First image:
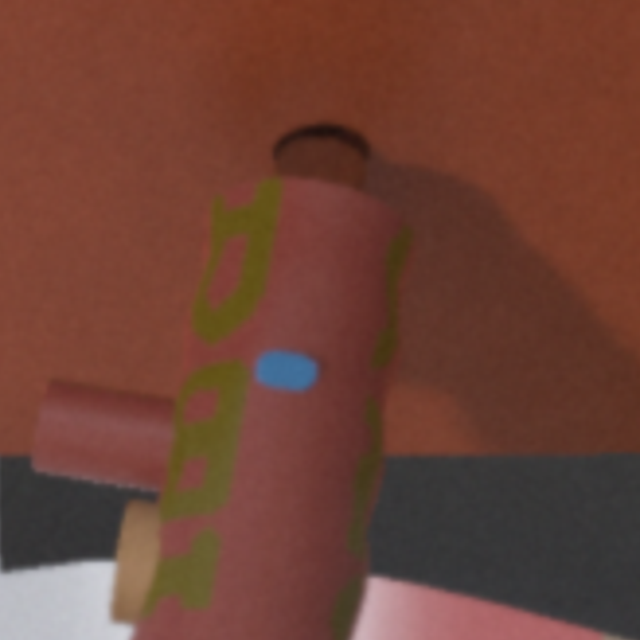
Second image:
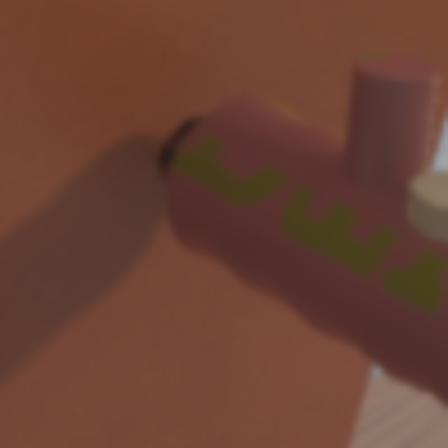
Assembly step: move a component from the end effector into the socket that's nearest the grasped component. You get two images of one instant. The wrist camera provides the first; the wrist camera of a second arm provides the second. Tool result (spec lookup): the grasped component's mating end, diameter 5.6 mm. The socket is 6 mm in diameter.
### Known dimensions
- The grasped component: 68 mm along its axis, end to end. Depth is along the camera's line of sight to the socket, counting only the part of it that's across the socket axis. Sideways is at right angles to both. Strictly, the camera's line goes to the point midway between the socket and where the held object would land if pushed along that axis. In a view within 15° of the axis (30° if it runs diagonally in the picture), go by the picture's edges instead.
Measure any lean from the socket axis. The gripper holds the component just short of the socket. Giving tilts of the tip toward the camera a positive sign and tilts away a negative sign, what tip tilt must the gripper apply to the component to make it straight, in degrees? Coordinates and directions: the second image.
+10°
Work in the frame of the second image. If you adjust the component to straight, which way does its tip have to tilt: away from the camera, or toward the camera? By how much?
Toward the camera, 10 degrees
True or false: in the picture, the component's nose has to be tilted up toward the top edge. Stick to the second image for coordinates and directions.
True
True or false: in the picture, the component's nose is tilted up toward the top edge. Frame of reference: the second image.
False
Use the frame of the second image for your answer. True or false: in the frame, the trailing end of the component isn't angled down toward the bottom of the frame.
True
